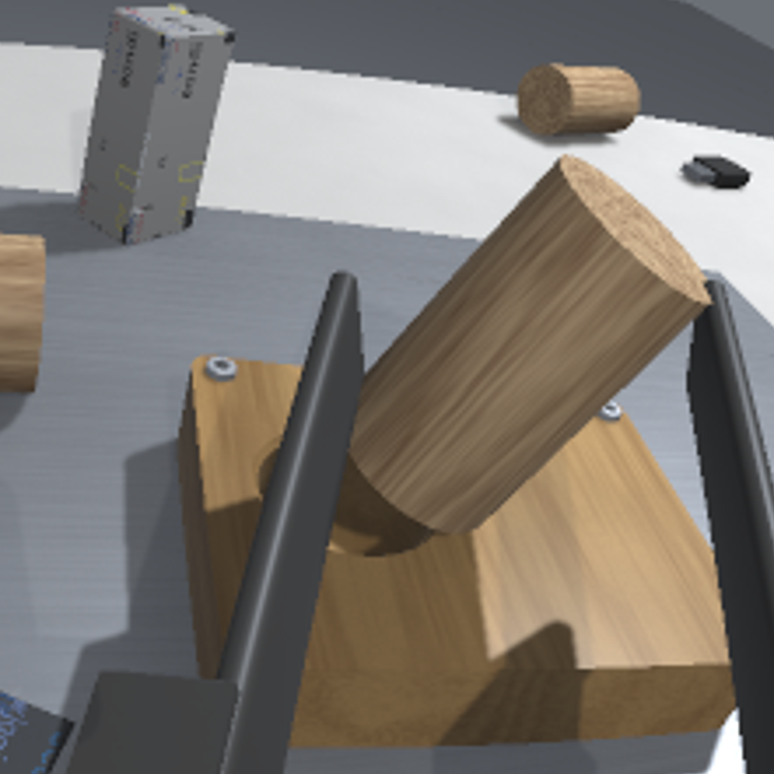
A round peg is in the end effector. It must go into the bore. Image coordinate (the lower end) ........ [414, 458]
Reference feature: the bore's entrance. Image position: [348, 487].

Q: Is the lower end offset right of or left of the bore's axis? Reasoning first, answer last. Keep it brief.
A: Lower end at [414, 458], bore at [348, 487]
Gap along the axis ≈ 9.6 mm
Pushed straight in, it lands at [399, 502]
Its miss has a component of 53.2 px right
Scale that way ≈ 5.88 px/mm
Offset = 53.2 / 5.88 = 9.0 mm
Answer: Right

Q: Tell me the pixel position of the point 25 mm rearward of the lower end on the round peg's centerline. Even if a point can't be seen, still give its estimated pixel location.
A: [512, 357]

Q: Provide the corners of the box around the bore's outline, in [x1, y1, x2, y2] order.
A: [258, 432, 435, 550]

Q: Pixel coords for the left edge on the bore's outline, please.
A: [262, 458]

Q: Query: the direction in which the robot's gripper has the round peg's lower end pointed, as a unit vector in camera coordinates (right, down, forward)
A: [-0.65, 0.67, 0.37]

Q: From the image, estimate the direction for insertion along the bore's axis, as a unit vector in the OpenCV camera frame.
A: [-0.32, 0.83, 0.47]

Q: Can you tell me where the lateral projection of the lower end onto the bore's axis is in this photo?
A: [362, 443]
